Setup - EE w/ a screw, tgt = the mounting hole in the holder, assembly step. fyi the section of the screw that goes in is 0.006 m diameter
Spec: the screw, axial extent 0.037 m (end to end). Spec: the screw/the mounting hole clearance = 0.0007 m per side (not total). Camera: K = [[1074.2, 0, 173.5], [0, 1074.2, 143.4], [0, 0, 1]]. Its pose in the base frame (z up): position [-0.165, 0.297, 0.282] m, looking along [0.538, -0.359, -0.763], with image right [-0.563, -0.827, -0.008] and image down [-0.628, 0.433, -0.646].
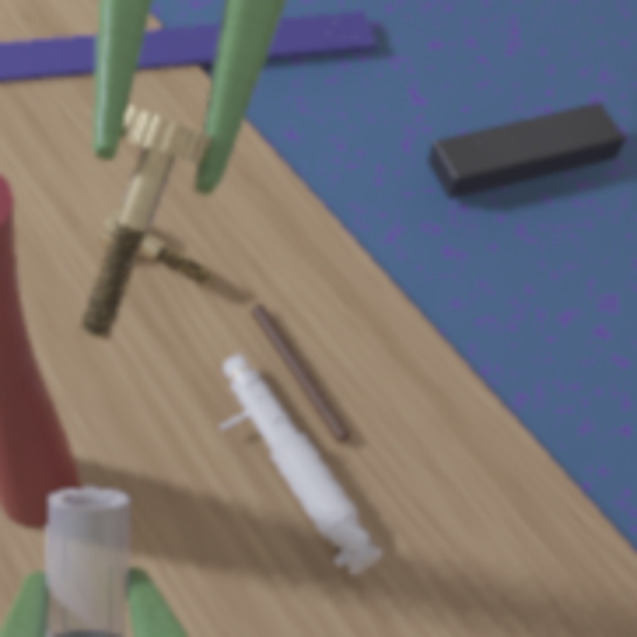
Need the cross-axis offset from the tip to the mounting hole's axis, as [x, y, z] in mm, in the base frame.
[1.8, -0.5, -2.5]
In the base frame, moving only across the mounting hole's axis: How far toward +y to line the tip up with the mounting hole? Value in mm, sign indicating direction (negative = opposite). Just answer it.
-1
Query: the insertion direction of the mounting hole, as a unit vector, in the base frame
[-0.66, 0.47, -0.59]
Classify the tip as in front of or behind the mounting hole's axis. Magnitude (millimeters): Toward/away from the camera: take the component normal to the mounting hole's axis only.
Unclear from this view: somewhere between 7 mm in front and 3 mm behind. A closer look or another angle would help.
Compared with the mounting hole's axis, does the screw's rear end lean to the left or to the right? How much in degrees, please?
19° right
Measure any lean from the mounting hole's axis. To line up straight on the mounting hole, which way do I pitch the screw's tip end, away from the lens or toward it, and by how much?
Toward the lens, 7°
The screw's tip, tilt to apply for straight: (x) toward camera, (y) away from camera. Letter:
x
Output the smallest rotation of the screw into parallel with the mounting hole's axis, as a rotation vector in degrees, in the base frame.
[-7, 10, 16]
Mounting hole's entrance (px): (88, 498)
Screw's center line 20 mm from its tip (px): (134, 219)
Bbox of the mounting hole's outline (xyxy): [65, 493, 111, 504]
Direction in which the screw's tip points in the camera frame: [-0.34, 0.94, 0.02]
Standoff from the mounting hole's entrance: 27 mm
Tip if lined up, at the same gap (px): (91, 332)
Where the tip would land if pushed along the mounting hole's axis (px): (90, 503)
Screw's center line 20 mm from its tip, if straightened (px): (95, 211)
